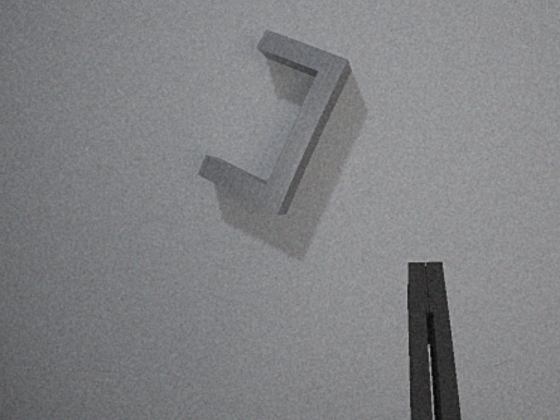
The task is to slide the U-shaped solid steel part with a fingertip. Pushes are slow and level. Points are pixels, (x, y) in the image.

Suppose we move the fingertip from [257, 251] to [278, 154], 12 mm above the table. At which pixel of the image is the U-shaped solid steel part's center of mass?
[285, 125]

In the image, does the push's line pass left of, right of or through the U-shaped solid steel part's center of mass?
Through it

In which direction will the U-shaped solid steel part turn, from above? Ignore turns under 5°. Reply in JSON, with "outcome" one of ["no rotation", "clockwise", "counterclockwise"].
{"outcome": "no rotation"}
